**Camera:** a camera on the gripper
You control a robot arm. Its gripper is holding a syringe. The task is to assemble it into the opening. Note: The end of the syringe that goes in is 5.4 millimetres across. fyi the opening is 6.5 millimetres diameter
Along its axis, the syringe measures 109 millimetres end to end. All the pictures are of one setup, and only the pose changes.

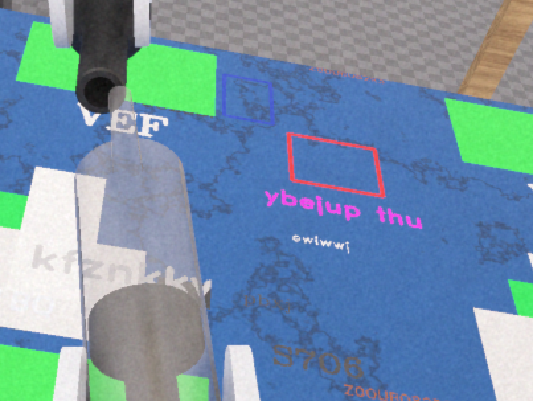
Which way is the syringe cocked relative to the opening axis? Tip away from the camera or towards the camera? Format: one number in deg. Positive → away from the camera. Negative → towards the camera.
-8
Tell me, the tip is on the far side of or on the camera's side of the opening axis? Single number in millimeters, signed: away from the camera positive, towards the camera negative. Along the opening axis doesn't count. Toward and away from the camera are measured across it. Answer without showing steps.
-0.3
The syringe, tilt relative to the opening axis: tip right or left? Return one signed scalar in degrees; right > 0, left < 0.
-6
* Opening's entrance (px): (100, 92)
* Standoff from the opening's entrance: 1.2 mm

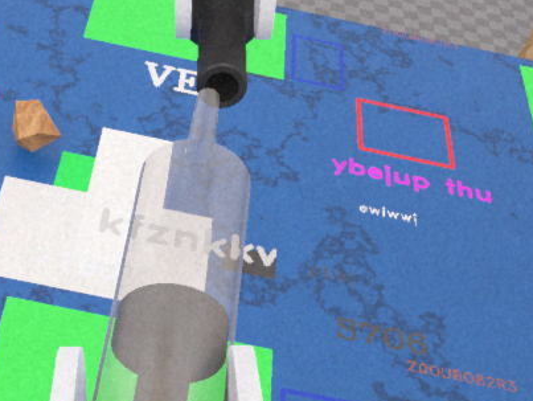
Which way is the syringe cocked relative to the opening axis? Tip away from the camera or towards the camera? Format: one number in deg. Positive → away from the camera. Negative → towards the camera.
-5
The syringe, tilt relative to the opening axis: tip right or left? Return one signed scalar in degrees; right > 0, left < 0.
5
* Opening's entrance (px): (221, 87)
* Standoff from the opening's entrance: 3.6 mm

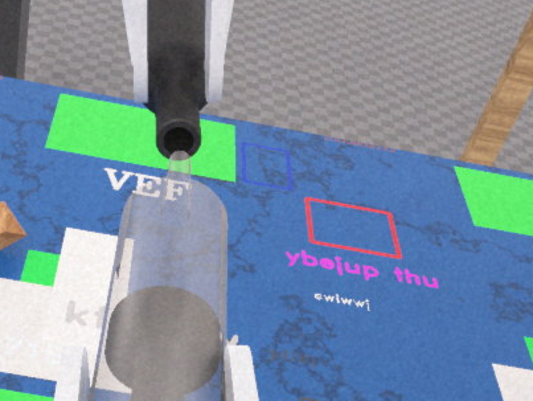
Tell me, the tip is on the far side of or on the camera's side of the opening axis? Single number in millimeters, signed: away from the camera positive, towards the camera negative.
-0.2
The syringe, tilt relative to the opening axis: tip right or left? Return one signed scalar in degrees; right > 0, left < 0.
4
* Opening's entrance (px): (178, 141)
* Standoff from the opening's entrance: 8.8 mm

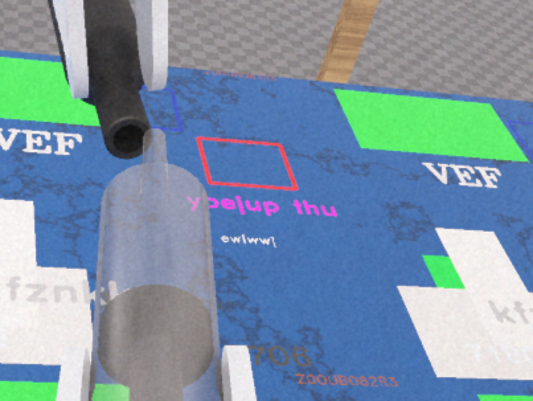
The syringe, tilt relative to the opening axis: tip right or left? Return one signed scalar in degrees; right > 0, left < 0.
10
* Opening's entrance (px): (128, 139)
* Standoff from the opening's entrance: 0.5 mm

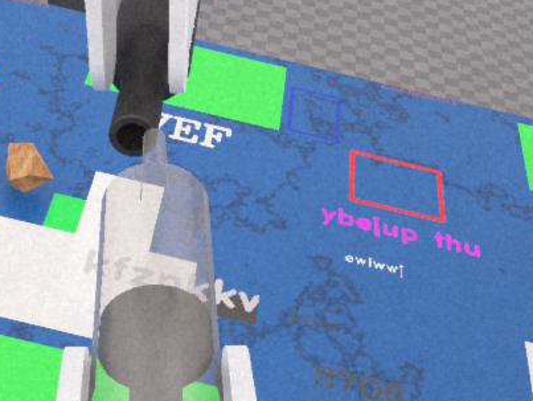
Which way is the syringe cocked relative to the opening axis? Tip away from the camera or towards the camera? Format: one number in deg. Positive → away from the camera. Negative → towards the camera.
2
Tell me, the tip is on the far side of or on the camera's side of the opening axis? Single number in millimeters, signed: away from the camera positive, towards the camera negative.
-1.6
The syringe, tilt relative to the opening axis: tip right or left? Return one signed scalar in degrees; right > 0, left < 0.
-6
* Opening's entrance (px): (132, 137)
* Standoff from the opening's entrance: 1.1 mm

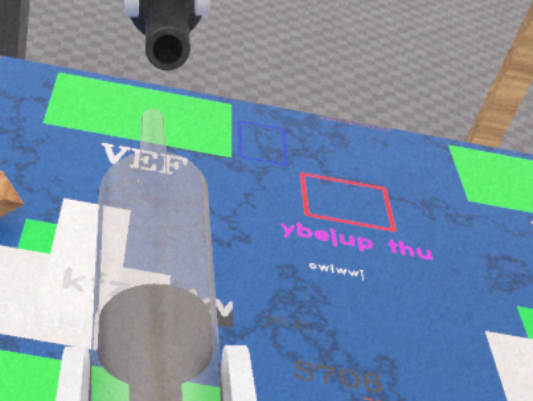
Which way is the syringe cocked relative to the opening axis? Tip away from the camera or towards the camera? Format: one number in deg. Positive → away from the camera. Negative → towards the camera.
-9
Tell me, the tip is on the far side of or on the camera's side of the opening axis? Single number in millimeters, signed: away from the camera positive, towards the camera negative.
2.9
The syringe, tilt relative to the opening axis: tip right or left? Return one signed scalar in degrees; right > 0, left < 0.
0
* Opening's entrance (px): (167, 49)
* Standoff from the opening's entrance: 26.9 mm

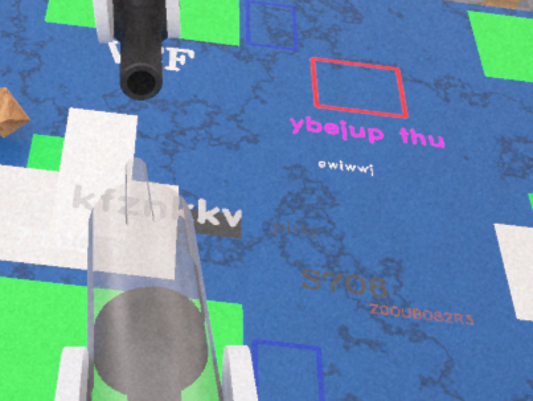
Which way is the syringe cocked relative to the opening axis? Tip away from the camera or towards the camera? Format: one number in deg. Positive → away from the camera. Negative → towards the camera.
12
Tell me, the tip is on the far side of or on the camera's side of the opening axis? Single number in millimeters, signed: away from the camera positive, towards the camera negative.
-0.3
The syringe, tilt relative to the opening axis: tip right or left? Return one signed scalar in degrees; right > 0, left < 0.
-2
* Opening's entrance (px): (141, 83)
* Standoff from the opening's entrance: 29.9 mm

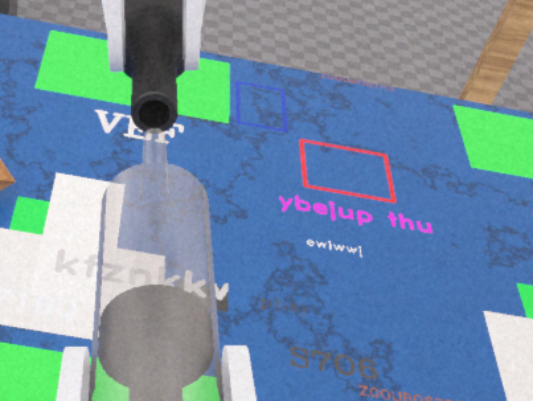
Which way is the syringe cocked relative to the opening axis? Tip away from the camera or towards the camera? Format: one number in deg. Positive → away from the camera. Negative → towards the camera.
0
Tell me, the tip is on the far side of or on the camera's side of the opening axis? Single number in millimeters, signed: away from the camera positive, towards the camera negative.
0.0
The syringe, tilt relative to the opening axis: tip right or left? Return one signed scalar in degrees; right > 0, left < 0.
0
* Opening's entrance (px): (154, 113)
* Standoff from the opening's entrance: 9.1 mm
